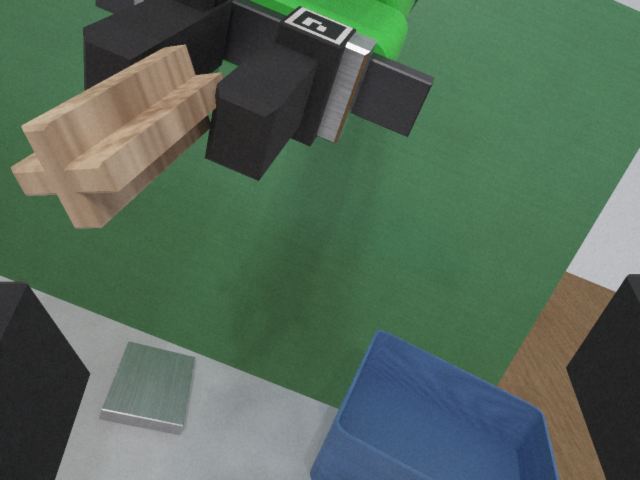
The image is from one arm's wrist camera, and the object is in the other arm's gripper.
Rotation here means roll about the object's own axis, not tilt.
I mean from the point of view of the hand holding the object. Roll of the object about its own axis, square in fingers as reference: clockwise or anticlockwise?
Clockwise
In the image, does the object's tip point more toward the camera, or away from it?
Toward
